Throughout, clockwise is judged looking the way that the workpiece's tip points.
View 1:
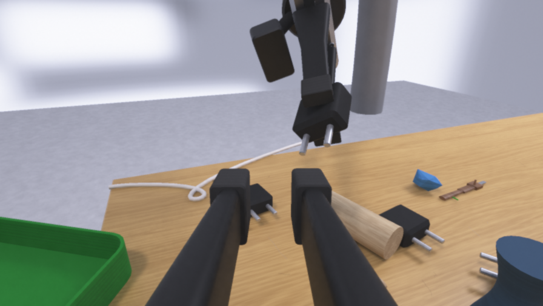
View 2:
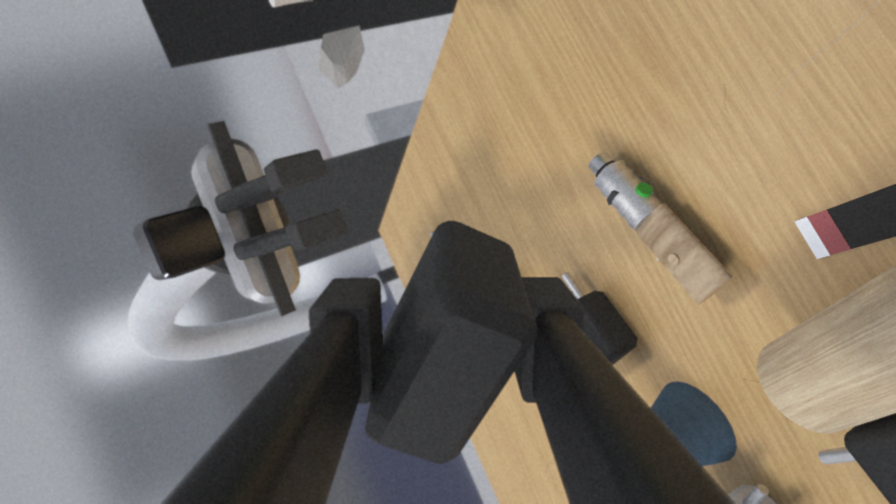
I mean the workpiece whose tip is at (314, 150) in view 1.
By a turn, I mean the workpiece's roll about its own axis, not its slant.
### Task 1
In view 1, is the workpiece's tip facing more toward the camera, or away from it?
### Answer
toward
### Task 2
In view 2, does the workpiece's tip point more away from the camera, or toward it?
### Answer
away
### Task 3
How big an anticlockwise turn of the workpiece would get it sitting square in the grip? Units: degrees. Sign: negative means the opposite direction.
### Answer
+25
